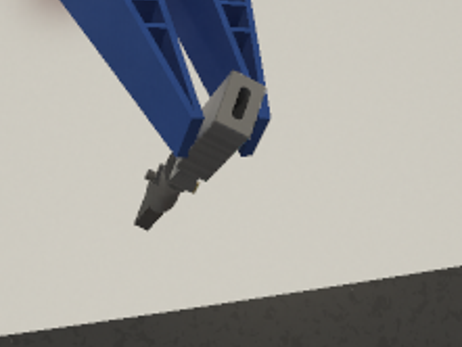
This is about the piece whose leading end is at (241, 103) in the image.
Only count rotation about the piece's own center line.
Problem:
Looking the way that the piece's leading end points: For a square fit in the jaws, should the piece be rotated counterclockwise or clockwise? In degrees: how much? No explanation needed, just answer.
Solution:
30° clockwise

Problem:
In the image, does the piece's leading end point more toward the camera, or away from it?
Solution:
Toward
